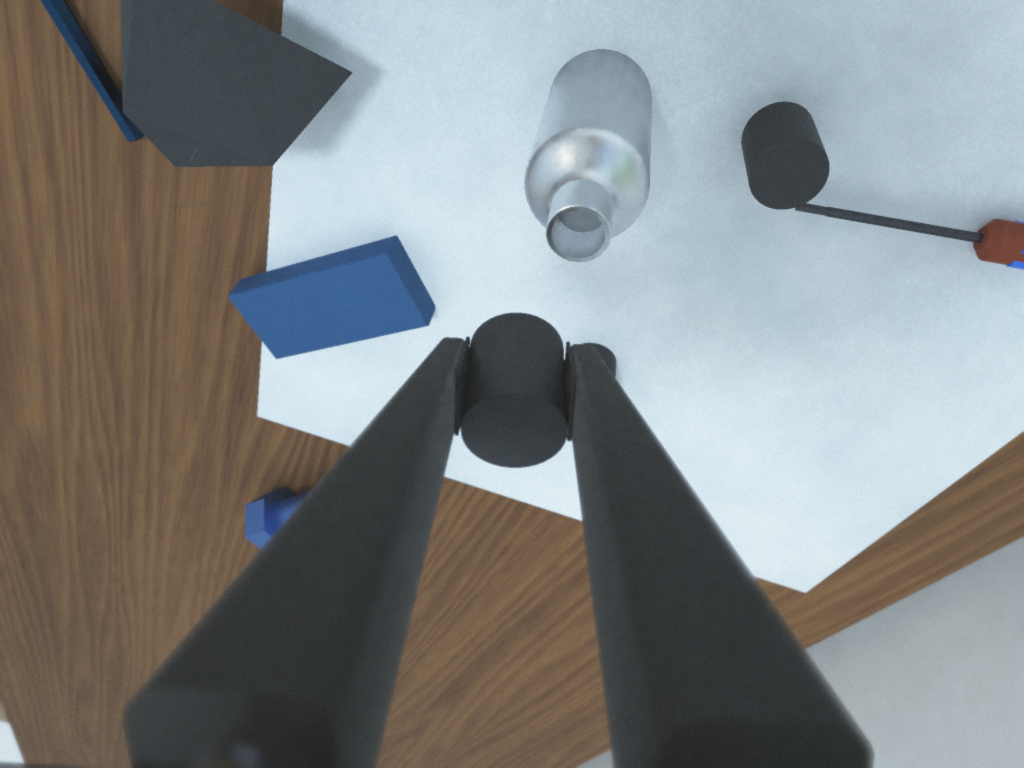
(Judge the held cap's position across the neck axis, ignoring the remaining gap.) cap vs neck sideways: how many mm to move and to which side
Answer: 8.8 mm, right

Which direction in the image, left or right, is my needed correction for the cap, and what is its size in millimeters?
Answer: Right, 8.8 mm

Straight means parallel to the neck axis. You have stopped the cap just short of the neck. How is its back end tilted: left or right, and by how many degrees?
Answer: Right, 7°

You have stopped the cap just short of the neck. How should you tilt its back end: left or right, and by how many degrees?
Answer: Left, 7°

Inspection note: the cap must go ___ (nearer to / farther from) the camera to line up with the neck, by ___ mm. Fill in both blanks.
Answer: Nearer to, 18.9 mm

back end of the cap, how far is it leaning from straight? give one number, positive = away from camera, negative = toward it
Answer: -3°

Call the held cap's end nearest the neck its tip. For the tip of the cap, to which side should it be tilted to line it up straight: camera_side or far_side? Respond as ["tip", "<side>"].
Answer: ["tip", "camera_side"]

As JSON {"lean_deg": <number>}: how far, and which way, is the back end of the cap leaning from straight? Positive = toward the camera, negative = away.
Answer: {"lean_deg": 3}
